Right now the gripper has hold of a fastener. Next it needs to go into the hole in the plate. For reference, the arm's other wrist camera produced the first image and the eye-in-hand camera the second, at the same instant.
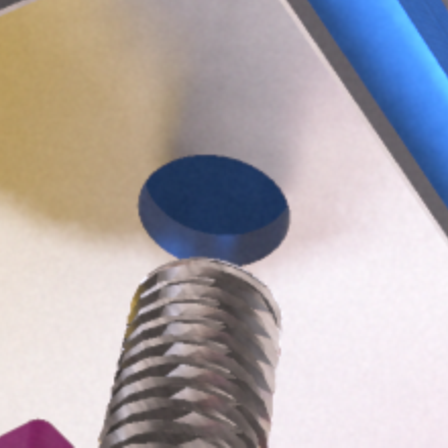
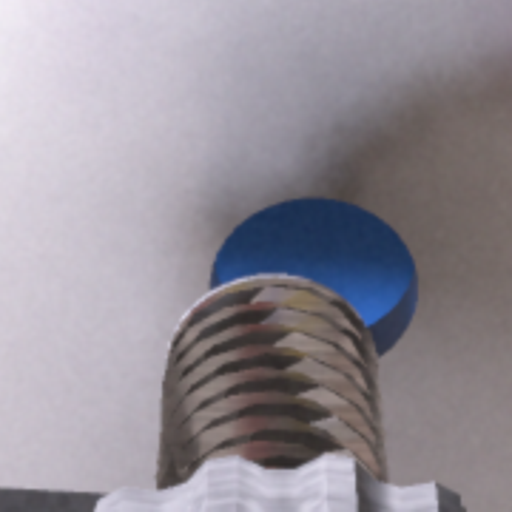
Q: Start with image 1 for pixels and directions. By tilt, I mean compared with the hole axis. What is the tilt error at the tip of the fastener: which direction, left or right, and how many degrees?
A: Right, 2°
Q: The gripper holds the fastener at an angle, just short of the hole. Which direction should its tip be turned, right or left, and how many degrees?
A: Left, 2 degrees
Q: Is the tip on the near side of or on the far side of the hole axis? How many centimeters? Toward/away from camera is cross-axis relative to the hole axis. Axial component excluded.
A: 0.3 cm to the far side
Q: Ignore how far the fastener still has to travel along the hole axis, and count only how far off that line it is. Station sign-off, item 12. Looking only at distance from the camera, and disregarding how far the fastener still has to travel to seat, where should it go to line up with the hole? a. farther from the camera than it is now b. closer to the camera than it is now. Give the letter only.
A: b
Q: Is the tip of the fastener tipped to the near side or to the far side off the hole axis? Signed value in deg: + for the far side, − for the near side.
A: 2
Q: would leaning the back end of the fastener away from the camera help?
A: yes
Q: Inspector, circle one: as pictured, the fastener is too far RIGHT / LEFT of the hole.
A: Right
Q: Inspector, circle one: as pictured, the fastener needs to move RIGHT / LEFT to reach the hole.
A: Left
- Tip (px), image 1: (208, 311)
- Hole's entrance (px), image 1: (213, 212)
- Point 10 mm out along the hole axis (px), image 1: (203, 285)
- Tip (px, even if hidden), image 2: (270, 360)
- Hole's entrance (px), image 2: (314, 288)
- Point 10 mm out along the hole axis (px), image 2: (311, 372)
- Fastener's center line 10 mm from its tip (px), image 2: (272, 454)
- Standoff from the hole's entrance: 1.0 cm
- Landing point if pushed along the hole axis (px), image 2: (275, 273)
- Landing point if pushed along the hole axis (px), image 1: (218, 235)
